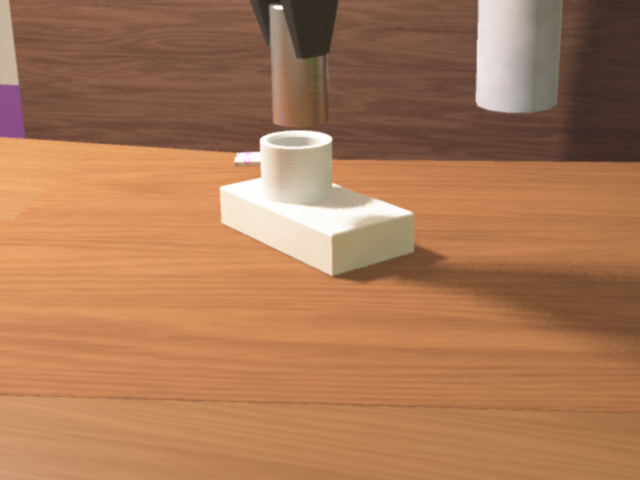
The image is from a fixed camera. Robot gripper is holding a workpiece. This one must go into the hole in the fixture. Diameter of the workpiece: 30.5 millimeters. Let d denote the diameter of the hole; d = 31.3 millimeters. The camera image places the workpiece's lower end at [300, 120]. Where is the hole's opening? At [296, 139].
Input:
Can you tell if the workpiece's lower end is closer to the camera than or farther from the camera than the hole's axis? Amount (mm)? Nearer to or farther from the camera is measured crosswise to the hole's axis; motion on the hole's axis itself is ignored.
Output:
Hard to tell from this view: somewhere between 44.0 mm closer and 33.0 mm closer. I'd look again from closer, or from another side.
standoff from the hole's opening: 19.8 mm
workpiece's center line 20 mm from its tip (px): [300, 84]
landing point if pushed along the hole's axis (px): [301, 156]
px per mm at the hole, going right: 1.7
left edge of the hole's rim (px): [269, 140]
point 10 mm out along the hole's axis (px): [295, 122]
